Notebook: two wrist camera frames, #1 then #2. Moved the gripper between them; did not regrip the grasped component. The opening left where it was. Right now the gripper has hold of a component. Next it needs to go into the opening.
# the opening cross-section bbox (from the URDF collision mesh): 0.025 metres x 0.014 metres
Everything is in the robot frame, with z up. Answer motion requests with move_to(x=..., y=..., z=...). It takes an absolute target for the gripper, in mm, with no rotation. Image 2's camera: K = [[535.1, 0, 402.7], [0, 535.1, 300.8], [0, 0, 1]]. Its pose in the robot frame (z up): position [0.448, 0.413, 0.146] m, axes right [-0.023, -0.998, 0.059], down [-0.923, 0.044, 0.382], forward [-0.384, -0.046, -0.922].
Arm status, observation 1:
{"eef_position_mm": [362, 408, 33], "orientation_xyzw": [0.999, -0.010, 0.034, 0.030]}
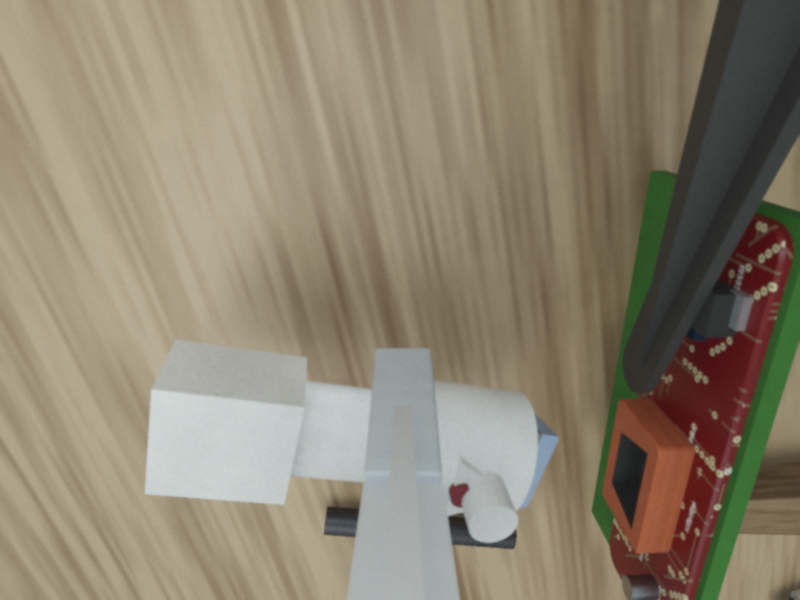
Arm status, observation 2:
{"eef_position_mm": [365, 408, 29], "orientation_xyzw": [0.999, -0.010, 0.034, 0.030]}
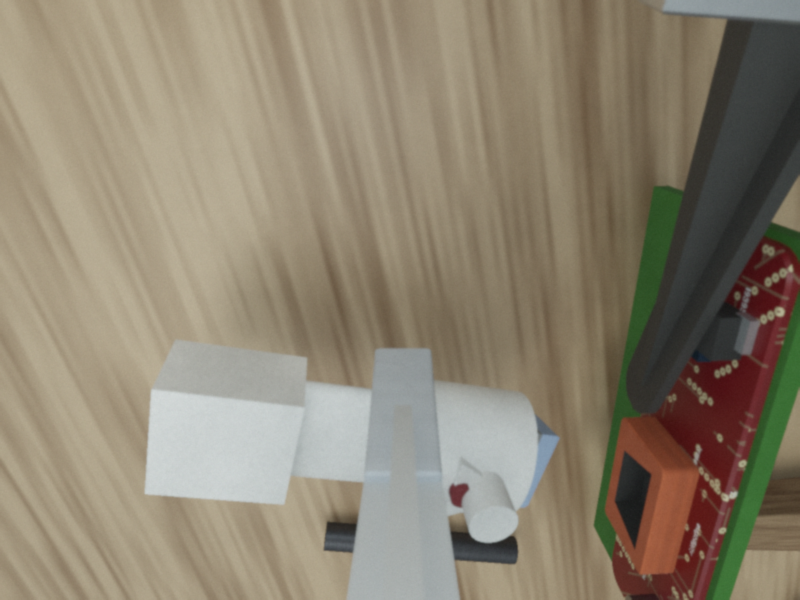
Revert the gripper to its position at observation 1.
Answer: move_to(x=362, y=408, z=33)
